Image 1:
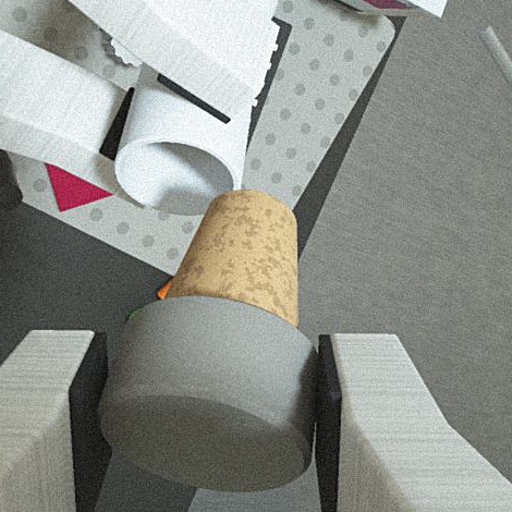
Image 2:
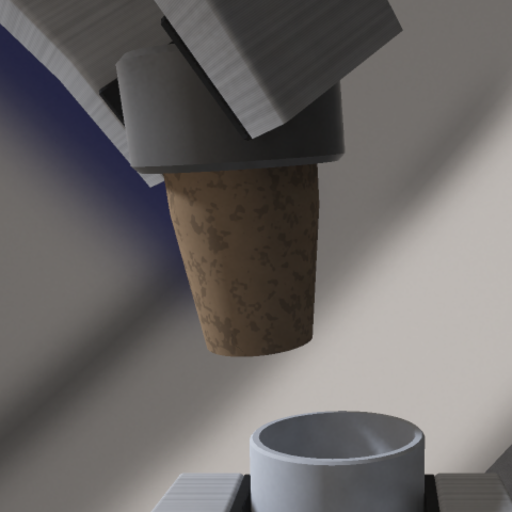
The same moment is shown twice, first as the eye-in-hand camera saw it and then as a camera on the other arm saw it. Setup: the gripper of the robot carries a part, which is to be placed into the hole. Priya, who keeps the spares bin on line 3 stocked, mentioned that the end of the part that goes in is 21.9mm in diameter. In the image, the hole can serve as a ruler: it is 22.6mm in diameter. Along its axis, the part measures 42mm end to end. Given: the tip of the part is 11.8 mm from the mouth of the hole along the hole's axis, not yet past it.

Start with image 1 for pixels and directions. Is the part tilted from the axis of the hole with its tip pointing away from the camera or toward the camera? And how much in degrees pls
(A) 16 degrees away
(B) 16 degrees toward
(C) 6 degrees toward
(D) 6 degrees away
D
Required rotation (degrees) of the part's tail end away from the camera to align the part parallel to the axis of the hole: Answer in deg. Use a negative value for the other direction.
6
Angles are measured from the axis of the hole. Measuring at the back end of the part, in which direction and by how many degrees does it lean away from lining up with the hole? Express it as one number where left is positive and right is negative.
+5°
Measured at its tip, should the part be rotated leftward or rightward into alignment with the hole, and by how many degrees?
Leftward, 5°
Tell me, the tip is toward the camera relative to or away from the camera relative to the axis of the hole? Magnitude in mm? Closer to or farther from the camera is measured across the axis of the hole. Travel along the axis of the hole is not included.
6.9 mm toward
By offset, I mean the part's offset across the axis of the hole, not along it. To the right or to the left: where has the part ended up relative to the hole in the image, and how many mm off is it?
To the right, 15.1 mm
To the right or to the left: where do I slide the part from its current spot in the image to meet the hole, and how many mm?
To the left, 15.1 mm
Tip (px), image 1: (251, 221)
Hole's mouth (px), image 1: (177, 179)
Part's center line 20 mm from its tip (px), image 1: (230, 314)
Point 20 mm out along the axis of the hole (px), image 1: (158, 266)
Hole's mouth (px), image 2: (337, 433)
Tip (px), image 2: (260, 340)
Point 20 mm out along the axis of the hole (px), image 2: (336, 295)
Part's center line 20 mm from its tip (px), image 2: (246, 212)
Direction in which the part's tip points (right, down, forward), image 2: [0.06, 0.96, 0.27]
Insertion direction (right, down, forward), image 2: [0.00, 0.99, 0.15]
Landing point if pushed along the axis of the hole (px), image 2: (262, 413)
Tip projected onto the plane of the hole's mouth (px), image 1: (257, 170)
